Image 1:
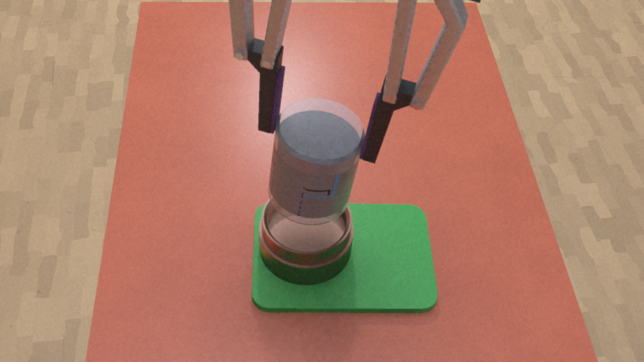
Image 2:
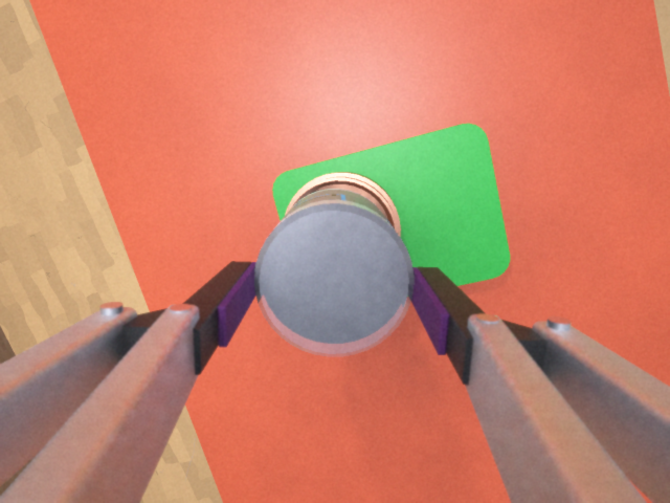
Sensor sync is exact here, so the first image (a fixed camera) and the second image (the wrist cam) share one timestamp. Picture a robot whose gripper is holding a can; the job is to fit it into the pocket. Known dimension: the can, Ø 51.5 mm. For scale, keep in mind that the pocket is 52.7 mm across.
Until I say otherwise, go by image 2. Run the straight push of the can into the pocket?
No. Swing the can's rear end 4.8 degrees left, pivoting on its leading end. Then slide it straight in.
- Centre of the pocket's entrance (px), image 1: (307, 217)
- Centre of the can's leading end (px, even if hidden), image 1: (308, 194)
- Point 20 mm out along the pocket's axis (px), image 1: (308, 197)
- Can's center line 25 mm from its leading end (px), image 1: (313, 168)
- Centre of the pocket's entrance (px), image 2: (338, 236)
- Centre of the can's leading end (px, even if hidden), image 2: (334, 244)
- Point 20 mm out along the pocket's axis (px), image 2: (335, 244)
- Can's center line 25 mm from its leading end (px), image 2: (334, 257)
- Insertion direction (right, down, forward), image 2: [0.11, -0.20, 0.97]
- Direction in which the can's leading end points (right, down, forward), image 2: [0.03, -0.22, 0.98]
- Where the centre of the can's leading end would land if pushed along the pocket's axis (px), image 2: (338, 236)
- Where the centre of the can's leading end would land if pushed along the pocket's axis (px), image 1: (307, 216)
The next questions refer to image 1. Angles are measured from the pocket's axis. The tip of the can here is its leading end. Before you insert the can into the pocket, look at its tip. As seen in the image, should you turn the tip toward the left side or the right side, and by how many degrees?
The right side, 4.6 degrees
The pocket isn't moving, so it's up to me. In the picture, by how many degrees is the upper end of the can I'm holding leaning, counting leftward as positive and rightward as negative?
-4.6°
